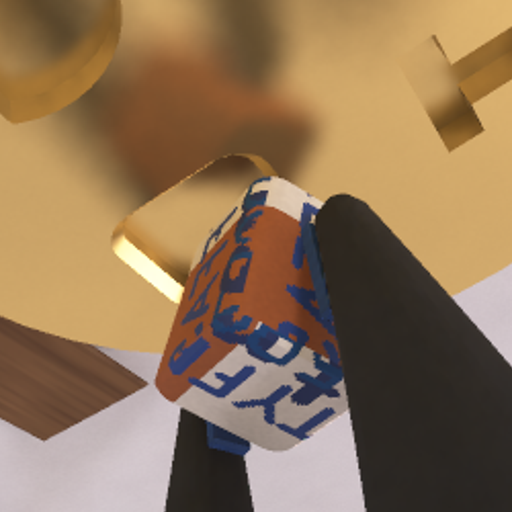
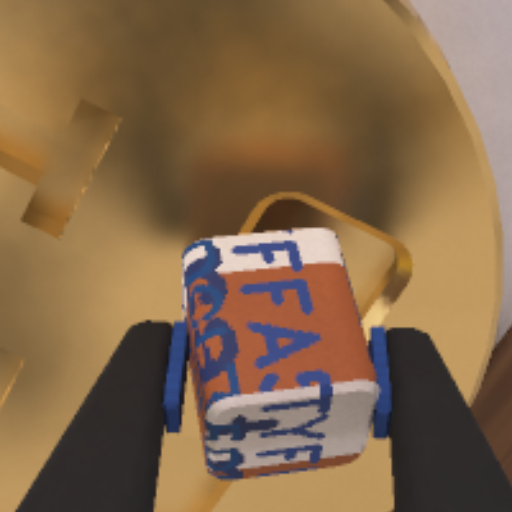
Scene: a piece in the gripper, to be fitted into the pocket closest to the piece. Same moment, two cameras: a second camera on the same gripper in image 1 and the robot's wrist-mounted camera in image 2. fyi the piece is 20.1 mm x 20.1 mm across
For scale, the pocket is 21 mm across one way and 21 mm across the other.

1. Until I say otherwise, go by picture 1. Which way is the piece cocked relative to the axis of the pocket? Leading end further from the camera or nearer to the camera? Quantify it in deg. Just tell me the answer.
9.1° further

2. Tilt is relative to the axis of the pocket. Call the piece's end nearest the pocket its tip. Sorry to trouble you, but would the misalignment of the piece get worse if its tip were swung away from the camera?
Yes

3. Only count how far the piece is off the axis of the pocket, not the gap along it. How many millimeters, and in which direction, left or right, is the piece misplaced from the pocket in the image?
9 mm, right

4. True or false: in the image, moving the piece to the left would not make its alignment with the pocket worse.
True

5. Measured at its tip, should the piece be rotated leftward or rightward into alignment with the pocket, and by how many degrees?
Leftward, 23.2°

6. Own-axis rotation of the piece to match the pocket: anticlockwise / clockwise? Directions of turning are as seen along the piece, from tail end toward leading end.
clockwise

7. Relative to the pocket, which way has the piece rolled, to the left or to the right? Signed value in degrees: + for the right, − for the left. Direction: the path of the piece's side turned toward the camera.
-27.9

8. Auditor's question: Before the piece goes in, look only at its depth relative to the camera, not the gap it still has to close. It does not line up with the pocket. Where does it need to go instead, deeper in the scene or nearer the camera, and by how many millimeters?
Deeper in the scene, 1 mm

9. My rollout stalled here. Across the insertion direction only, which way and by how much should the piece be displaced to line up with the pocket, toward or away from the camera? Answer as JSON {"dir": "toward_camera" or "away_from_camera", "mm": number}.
{"dir": "away_from_camera", "mm": 1}
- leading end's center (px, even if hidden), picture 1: (289, 247)
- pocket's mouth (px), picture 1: (217, 236)
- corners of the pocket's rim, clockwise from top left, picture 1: (113, 236), (242, 154), (313, 236), (196, 305)
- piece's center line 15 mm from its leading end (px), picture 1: (271, 332)
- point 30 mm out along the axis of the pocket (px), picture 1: (273, 415)
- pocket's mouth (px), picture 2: (307, 286)
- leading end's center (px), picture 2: (257, 277)
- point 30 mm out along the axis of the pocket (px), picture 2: (315, 416)
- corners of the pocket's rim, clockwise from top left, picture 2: (277, 194), (409, 259), (333, 369), (206, 311)
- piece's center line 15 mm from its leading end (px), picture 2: (277, 372)
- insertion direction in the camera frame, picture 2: [-0.01, -0.35, 0.94]
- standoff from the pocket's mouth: 7 mm
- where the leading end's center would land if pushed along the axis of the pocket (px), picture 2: (257, 251)
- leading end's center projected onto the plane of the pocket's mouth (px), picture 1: (275, 210)

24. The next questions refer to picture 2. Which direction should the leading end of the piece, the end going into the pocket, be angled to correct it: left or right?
right

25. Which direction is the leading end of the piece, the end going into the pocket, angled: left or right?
left
